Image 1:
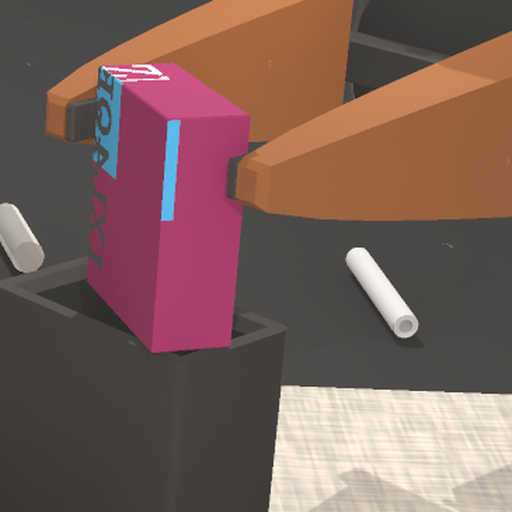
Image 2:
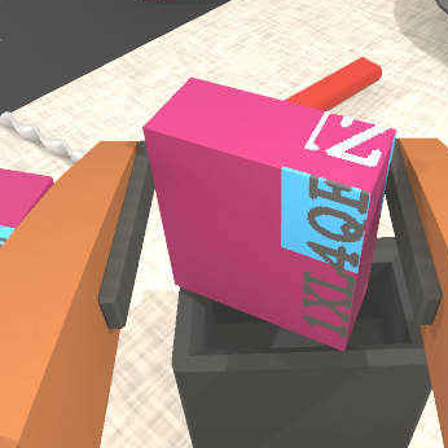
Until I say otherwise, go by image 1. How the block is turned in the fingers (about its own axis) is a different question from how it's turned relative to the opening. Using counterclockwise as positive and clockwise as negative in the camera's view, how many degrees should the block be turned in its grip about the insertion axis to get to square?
+24°
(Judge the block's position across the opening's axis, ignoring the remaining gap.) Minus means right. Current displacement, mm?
-3.2 mm
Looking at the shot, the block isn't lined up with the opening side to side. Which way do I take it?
Left
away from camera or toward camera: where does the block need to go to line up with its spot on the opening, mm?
away from camera, 5.8 mm
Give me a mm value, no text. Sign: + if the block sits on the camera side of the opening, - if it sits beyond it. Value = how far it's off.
5.8
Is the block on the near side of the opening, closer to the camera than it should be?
Yes
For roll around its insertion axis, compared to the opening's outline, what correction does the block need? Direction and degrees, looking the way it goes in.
Counterclockwise 26°
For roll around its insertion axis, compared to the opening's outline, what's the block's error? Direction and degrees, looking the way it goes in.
Clockwise 26°
